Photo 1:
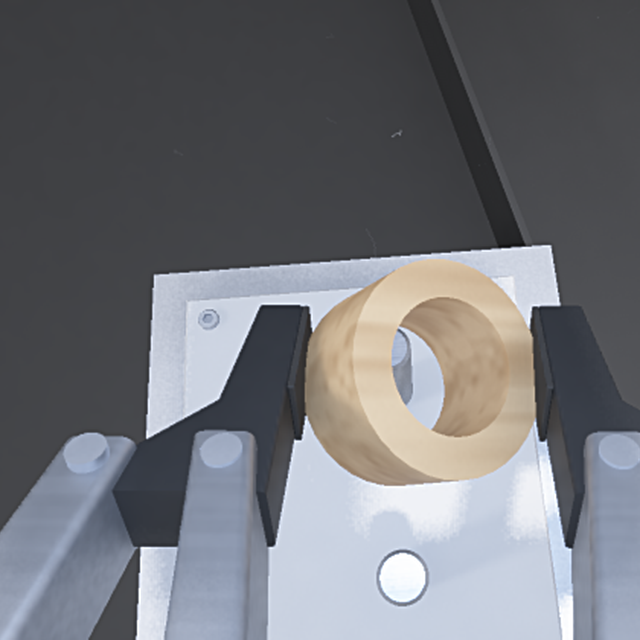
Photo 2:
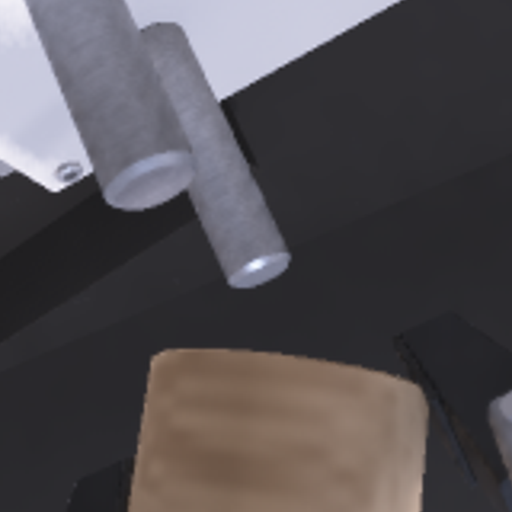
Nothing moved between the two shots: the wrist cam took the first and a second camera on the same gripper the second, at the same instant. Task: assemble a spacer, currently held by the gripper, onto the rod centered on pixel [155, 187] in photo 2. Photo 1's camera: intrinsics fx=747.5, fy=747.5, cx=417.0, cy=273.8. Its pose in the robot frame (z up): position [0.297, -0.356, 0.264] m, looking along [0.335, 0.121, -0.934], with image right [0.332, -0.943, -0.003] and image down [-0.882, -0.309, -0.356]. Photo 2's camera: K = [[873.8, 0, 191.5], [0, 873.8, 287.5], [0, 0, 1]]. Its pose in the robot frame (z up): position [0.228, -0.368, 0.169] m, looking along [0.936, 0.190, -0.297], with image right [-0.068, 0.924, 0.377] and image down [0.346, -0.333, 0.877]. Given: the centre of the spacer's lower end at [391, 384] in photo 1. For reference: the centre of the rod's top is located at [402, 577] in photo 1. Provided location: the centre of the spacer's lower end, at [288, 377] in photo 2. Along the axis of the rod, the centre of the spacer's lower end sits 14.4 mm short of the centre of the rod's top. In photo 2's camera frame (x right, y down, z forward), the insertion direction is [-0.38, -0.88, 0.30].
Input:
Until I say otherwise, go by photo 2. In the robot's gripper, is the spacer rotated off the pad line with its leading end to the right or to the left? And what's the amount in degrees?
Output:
Right, 31 degrees
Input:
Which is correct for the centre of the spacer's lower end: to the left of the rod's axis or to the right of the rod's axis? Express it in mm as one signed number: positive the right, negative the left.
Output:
+4.2
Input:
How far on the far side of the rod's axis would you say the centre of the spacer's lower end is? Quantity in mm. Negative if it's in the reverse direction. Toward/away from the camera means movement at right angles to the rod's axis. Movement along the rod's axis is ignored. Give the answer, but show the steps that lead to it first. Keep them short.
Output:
Leading end at [288, 377], rod at [155, 187]
Gap along the axis ≈ 14.4 mm
Pushed straight on, it lands at [235, 260]
Its miss has a component of 97.3 px further from the camera
Scale that way ≈ 3.6 px/mm
Offset = 97.3 / 3.6 = 27.0 mm
Answer: +27.0
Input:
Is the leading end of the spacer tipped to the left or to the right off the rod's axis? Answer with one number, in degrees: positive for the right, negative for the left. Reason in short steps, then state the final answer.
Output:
Leading end at [288, 377]
10 mm back along its center line: [276, 471]
If it were straight, that would be at [327, 464]
The difference has a component of 49.2 px to the left
At about 9.59 px/mm, that's 49.2 / 9.59 = 5.1 mm
Its back end leans asin(5.1 / 10) = 31° that way, so its leading end points to the right
Answer: +31
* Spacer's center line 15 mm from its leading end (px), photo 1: [445, 367]
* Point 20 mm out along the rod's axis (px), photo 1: [399, 581]
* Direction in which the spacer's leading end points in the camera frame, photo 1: [-0.51, 0.27, 0.82]
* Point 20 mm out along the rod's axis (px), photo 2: [250, 409]
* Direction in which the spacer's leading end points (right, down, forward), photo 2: [0.14, -0.96, 0.22]
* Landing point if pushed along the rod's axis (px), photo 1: [394, 403]
